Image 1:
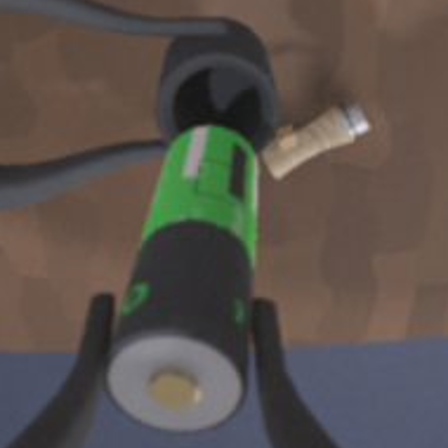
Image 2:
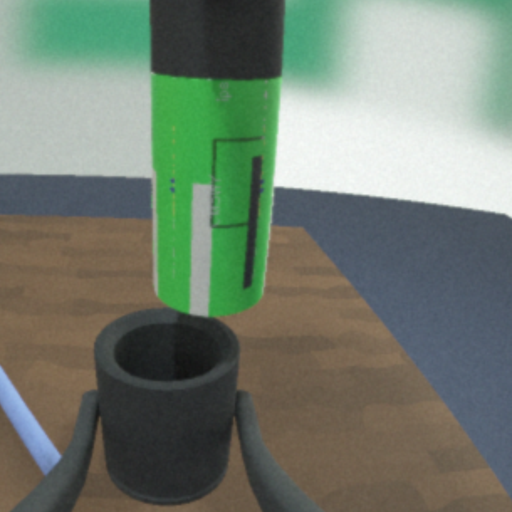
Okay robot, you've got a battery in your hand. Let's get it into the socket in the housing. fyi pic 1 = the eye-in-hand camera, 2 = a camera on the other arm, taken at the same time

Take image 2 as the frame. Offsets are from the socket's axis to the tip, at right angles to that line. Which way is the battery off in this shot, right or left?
It's off to the right.
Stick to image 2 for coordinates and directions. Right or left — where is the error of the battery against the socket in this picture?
Right
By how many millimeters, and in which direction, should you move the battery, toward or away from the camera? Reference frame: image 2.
1.0 mm away from the camera
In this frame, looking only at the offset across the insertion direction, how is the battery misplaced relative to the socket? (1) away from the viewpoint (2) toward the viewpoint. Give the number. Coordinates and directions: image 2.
2
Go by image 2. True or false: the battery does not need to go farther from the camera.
False
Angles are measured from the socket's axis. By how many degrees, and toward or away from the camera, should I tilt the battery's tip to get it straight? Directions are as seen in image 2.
4.4 degrees, toward the camera.
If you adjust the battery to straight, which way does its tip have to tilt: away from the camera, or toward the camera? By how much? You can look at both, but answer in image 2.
Toward the camera, 4.4 degrees
